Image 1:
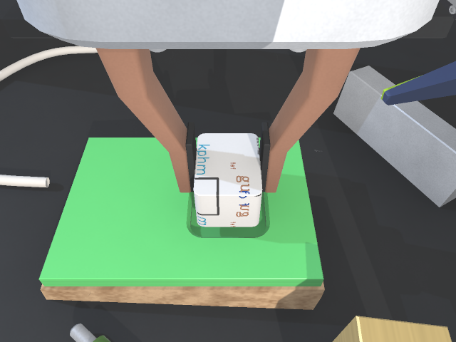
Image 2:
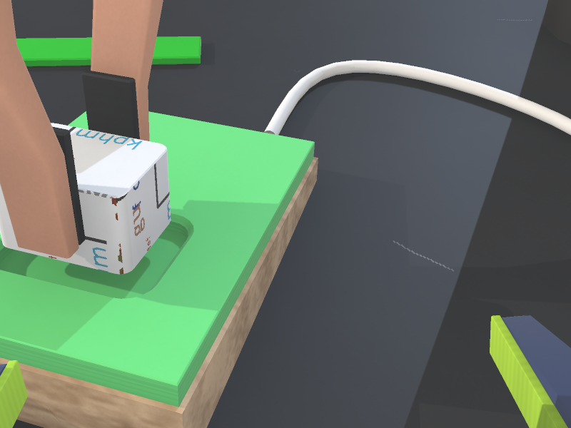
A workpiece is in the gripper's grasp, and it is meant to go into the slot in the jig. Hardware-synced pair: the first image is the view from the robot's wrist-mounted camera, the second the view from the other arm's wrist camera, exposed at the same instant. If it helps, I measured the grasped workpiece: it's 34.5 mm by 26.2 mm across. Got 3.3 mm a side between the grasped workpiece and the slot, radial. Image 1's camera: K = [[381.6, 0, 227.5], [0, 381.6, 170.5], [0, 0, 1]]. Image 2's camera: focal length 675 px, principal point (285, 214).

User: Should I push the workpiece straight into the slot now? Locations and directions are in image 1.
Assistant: Yes. It's lined up and straight, so guide it straight in.
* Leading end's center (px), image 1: (228, 194)
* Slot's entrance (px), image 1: (228, 196)
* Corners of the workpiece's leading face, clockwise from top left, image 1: (200, 166), (255, 166), (259, 227), (196, 227)
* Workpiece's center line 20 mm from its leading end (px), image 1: (227, 164)
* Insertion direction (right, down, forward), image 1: [0.00, 0.67, 0.75]
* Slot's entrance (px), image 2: (94, 240)
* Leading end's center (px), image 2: (89, 231)
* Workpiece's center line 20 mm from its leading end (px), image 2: (80, 161)
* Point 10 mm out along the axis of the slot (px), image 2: (90, 207)
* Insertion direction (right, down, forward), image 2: [-0.05, 0.83, 0.56]
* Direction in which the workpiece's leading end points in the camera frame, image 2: [-0.05, 0.83, 0.56]
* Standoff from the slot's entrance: 3 mm
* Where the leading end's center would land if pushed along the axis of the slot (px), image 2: (90, 239)
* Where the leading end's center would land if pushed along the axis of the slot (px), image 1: (228, 198)
